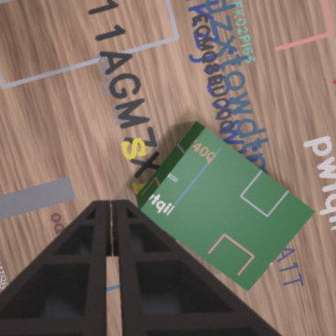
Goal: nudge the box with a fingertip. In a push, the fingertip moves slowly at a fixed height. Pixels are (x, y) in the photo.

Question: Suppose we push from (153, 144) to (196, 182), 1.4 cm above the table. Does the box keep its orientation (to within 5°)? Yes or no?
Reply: Yes
